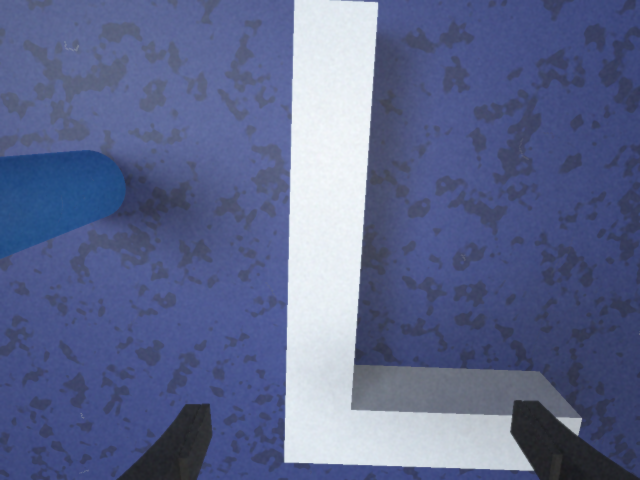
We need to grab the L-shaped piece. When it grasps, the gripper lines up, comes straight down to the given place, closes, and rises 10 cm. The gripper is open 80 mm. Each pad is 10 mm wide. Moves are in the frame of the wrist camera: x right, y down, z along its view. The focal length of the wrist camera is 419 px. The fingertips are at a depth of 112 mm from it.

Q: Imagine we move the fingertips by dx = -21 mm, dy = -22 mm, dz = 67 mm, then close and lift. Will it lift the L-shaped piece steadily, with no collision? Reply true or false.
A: true

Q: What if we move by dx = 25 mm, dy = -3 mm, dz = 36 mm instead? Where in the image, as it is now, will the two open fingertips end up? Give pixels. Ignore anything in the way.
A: (307, 365) and (534, 363)

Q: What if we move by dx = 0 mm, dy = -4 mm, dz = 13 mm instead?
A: (223, 385) and (490, 382)

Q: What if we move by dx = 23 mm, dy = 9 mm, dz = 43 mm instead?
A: (304, 393) and (519, 391)
